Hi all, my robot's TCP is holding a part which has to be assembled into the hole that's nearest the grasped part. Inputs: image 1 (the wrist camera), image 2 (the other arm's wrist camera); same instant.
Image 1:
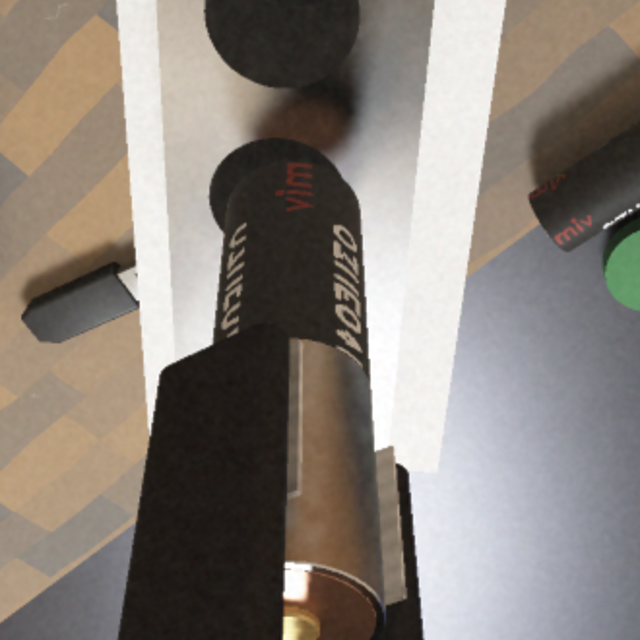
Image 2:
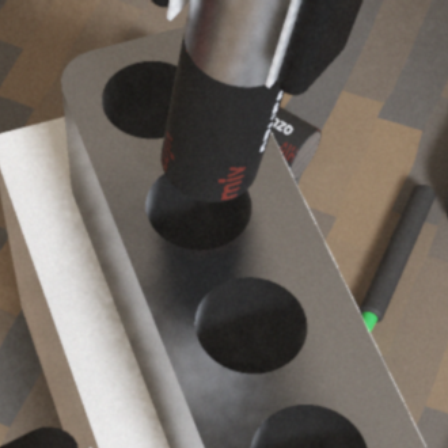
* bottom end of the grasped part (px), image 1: [293, 215]
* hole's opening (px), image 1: [278, 201]
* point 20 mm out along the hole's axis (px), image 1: [266, 267]
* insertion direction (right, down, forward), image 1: [0.07, -0.56, 0.83]
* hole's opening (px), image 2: [198, 205]
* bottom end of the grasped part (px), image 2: [209, 160]
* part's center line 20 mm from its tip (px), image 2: [224, 102]
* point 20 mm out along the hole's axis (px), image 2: [203, 146]
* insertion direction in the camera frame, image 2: [0.01, 0.44, 0.90]
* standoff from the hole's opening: 10 mm
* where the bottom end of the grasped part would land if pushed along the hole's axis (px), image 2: [207, 189]
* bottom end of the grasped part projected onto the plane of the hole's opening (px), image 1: [298, 184]
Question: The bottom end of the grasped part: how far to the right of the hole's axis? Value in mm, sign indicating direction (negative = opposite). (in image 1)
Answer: 3
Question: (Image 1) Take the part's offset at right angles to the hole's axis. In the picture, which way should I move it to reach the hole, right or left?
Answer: left
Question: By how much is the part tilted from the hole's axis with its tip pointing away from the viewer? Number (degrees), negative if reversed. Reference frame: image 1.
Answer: -5
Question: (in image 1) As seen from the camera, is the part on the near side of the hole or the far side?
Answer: near
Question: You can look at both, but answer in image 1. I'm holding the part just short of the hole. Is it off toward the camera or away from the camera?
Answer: It's off toward the camera.
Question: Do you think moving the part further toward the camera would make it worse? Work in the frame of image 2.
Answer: No
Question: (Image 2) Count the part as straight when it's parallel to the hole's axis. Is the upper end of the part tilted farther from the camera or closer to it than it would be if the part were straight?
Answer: closer
